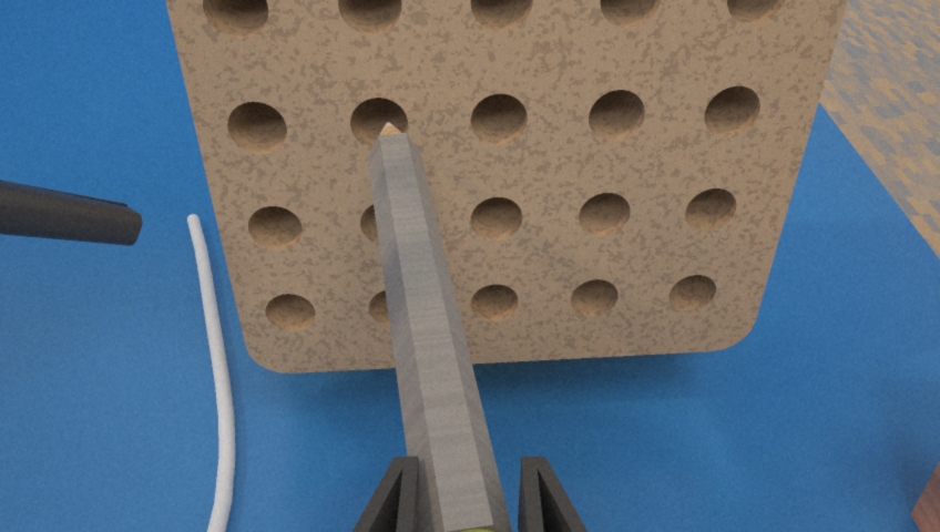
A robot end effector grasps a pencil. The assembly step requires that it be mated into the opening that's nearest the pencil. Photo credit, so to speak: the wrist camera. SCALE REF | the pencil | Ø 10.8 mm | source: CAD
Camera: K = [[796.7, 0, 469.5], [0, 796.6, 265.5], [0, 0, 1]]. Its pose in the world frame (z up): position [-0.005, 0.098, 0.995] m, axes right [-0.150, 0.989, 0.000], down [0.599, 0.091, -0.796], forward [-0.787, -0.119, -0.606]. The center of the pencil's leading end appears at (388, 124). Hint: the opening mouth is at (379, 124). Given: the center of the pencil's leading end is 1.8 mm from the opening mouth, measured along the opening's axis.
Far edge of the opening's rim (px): (378, 149)
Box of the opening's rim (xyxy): [350, 97, 408, 149]
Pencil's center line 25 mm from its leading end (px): (399, 185)
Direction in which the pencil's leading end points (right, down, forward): [-0.17, -0.60, 0.78]
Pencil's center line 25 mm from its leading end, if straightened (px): (387, 185)
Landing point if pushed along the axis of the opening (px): (388, 120)
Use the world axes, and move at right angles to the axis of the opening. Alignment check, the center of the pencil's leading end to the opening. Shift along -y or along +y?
-y
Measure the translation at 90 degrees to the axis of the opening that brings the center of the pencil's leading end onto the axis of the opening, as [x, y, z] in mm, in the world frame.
[0.4, -2.0, -0.7]
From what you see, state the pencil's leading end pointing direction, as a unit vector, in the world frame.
[-0.95, -0.31, 0.00]
